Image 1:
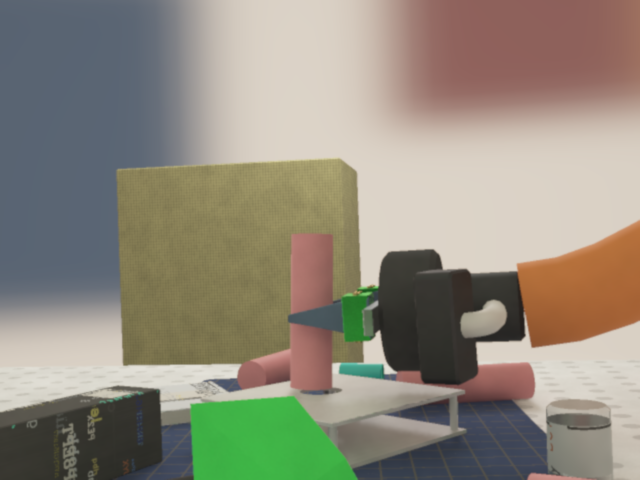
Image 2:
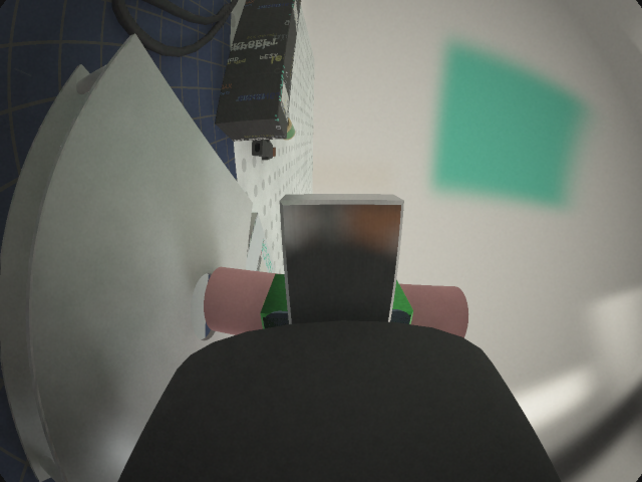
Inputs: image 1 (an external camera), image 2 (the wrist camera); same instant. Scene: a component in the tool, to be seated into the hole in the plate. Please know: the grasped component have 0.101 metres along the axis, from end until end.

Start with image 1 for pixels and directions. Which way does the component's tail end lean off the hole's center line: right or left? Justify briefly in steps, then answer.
Leading end at (311,386)
50 mm back along its center line: (311,311)
If it were straight, that would be at (308,311)
The difference has a component of 3.2 px right
At about 1.51 px/mm, that's 3.2 / 1.51 = 2.1 mm
Its tail end leans asin(2.1 / 50) = 2° that way, so its leading end points left
So: Right
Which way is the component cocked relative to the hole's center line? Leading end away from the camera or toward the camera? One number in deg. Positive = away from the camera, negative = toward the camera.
-2
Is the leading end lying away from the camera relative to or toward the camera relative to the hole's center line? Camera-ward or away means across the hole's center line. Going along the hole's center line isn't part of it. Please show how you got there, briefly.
Image 1: leading end at (311,386), hole at (321,390)
Image 2: leading end at (219,298), hole at (207,307)
Let g be the gap along the axis, d the offset away from image 1's camera, and s the offset to the right in image 1
s ≈ -6.4 mm
In image 1 it looks 2.8 mm out along the axis: 0.98 g + 0.18 d = 2.8
In image 2 it looks -4.1 mm across the axis (down is positive): 0.62 d + 0.79 s = -4.1
Solving: g = 2.6 mm, d = 1.5 mm
So: Away
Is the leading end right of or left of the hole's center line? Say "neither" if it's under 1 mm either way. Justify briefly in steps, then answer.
Leading end at (311,386), hole at (321,390)
Gap along the axis ≈ 2.6 mm
Pushed straight in, it lands at (311,390)
Its miss has a component of 9.6 px left
Scale that way ≈ 1.52 px/mm
Offset = 9.6 / 1.52 = 6.3 mm
So: Left
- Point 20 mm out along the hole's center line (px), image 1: (320,360)
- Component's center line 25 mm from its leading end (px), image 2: (274,307)
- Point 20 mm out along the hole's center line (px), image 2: (253,312)
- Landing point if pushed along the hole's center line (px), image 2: (213,298)
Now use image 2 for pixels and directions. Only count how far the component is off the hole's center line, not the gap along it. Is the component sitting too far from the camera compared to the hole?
Yes
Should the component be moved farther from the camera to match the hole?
No
